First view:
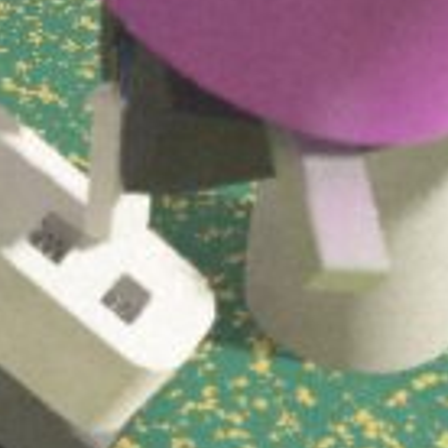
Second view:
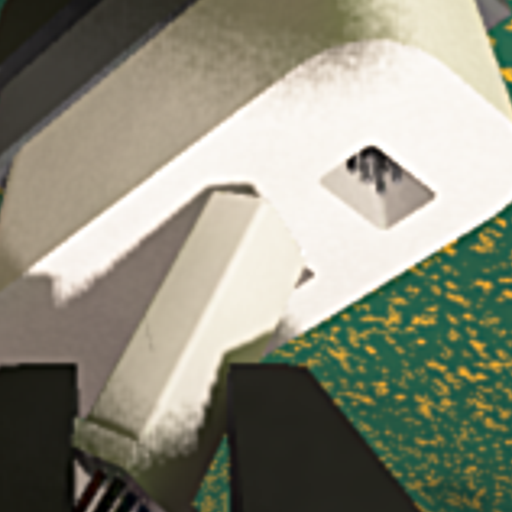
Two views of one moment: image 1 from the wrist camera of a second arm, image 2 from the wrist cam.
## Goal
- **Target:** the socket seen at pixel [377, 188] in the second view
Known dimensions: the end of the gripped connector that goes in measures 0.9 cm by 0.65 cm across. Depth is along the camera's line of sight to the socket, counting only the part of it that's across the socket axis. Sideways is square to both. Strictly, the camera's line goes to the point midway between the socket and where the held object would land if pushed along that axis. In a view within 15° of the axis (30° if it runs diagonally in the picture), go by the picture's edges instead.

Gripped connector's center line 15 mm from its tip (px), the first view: (122, 149)
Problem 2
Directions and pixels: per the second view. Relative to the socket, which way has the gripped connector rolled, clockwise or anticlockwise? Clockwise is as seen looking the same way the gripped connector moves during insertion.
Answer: Clockwise
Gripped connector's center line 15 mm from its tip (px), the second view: (183, 374)
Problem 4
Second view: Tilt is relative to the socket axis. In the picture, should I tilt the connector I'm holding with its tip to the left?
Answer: Yes
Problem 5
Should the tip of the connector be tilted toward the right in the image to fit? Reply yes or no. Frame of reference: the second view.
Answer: no
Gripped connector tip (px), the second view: (260, 224)
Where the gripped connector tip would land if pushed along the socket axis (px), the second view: (259, 197)
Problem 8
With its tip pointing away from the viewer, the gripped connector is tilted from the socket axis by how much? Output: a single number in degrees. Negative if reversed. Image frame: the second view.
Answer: -12
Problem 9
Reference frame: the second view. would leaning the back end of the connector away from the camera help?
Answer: no
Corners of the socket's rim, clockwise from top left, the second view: (314, 181), (371, 141), (440, 196), (383, 233)
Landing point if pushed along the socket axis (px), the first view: (106, 242)
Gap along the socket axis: 3.2 mm
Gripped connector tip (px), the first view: (114, 231)
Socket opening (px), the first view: (127, 298)
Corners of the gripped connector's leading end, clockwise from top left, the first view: (81, 232), (119, 216), (147, 231), (109, 247)
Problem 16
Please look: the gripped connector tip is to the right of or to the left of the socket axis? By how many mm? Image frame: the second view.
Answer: 11.0 mm left
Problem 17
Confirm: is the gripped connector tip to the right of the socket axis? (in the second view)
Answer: No
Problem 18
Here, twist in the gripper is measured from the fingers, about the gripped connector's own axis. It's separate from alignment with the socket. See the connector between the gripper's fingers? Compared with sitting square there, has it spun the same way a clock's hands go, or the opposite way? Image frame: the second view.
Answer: It has spun the opposite way to a clock's hands, by 33°.
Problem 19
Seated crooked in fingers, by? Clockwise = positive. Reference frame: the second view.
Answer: -33°
